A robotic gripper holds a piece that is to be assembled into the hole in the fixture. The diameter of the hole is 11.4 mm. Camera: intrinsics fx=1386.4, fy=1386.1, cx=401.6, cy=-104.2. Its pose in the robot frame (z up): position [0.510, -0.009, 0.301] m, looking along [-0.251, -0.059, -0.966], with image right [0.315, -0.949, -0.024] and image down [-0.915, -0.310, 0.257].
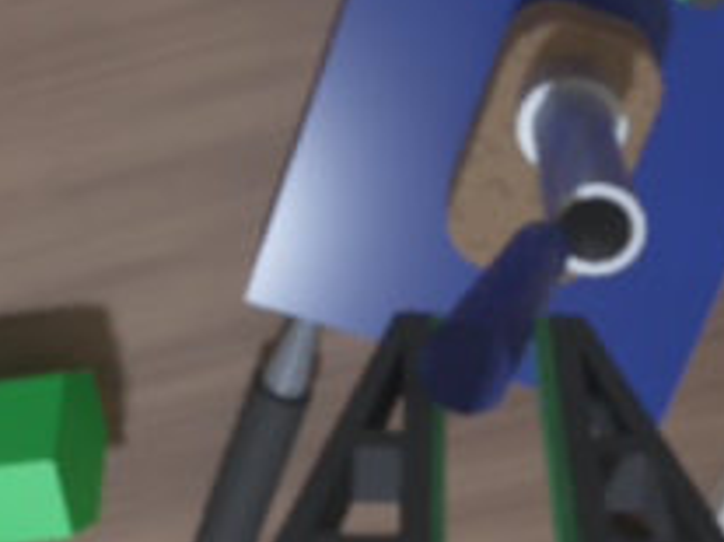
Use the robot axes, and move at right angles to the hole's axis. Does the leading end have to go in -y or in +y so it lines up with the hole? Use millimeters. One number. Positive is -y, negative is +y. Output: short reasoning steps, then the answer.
Move right ≈ 8.3 mm, along [0.49, -0.87, 0.00]
Move away from the camera ≈ -0.8 mm, along [-0.87, -0.49, 0.00]
y: 8.3 × -0.87 + -0.8 × -0.49 = -6.8 mm
Final answer: +6.8
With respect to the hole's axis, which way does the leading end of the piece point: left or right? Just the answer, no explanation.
Right
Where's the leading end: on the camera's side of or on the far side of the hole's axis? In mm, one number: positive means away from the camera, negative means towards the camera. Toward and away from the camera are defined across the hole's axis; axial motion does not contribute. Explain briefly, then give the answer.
Leading end at [540, 250], hole at [595, 230]
Gap along the axis ≈ 1.9 mm
Pushed straight in, it lands at [539, 244]
Its miss has a component of 5.1 px away from the camera
Scale that way ≈ 6.2 px/mm
Offset = 5.1 / 6.2 = 0.8 mm
Final answer: +0.8
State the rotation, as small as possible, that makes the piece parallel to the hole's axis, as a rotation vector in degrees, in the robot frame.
[16, -15, 0]
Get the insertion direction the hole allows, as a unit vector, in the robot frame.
[0.00, 0.00, -1.00]
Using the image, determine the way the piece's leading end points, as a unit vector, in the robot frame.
[-0.26, -0.28, -0.92]
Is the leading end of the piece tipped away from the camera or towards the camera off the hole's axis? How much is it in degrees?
Away, 22°
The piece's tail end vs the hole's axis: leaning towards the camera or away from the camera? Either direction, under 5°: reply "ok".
Towards
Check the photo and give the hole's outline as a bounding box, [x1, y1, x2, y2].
[556, 194, 634, 265]
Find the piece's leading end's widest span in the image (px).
63 px
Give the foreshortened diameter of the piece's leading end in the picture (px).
60 px
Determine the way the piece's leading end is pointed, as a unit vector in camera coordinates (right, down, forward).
[0.20, 0.09, 0.98]
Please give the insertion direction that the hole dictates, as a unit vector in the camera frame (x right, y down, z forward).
[0.02, -0.26, 0.97]
